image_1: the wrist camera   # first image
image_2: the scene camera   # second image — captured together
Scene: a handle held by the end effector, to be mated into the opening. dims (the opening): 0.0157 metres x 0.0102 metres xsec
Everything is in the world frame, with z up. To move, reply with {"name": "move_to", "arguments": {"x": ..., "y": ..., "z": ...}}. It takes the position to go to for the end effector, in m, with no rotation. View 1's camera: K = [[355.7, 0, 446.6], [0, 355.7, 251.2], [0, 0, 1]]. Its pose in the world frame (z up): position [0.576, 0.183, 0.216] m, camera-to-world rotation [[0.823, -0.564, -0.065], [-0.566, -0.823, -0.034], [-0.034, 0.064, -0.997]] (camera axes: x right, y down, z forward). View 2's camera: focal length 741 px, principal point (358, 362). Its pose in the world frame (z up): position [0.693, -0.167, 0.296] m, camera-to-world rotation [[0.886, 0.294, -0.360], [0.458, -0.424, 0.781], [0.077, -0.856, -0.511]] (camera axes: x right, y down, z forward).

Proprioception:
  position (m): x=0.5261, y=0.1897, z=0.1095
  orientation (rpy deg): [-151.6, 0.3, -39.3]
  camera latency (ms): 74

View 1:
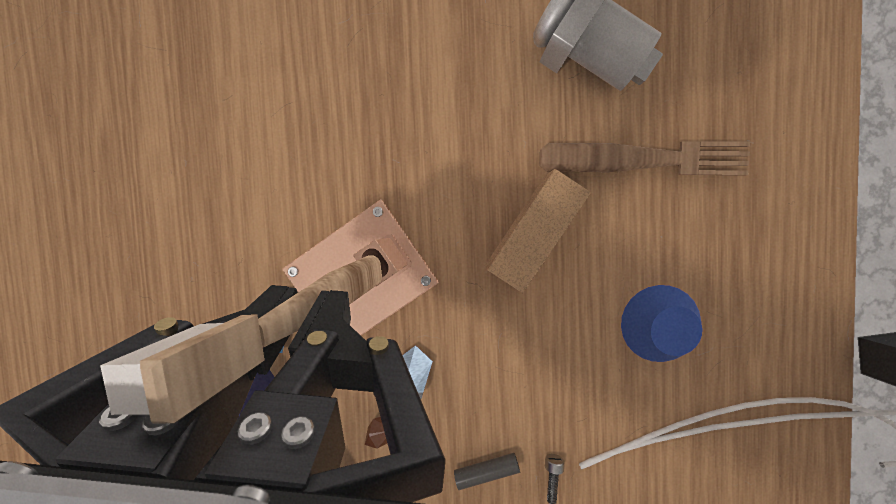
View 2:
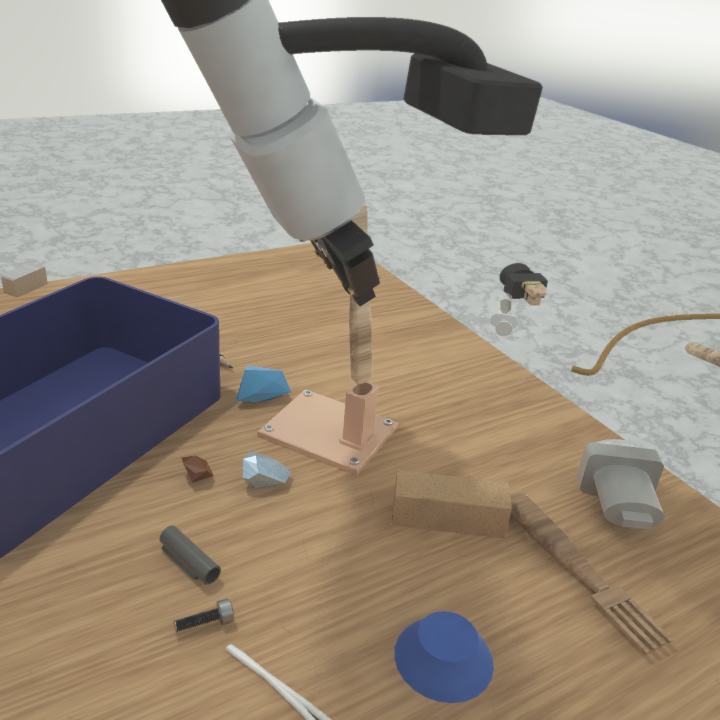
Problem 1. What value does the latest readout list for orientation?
[-151.6, 0.3, -39.3]
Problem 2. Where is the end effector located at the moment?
x=0.5261, y=0.1897, z=0.1095
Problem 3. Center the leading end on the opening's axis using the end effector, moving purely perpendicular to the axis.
{"name": "move_to", "arguments": {"x": 0.5259, "y": 0.1922, "z": 0.1095}}
